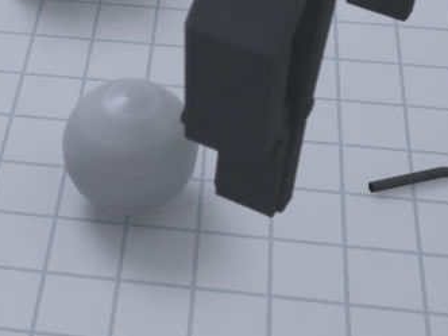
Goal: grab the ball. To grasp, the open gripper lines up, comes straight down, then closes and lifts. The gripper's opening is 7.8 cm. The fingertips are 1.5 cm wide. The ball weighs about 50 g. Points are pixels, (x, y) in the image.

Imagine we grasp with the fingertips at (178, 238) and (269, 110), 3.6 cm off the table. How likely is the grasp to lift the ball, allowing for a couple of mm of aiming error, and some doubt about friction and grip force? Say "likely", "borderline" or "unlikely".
unlikely
